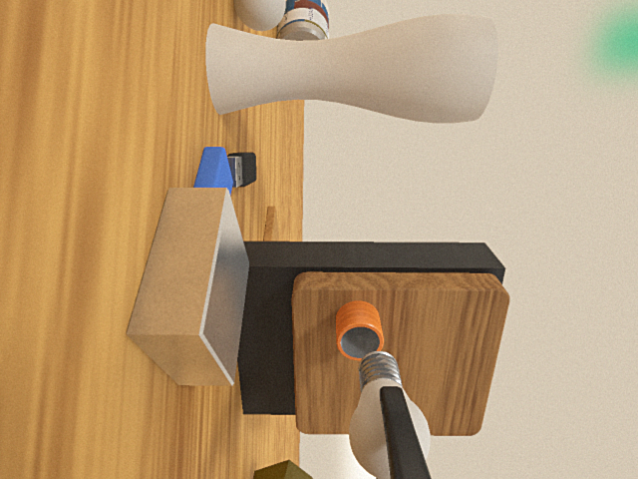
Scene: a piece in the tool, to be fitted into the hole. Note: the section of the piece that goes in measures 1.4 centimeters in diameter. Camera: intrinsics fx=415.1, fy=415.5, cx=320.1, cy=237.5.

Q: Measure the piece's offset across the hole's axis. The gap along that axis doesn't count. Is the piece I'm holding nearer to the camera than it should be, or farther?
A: It's farther than it should be.
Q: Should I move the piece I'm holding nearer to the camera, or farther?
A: I should move it nearer.
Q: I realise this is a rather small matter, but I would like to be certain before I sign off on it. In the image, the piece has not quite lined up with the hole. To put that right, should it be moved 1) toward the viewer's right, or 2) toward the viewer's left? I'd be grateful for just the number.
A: 2
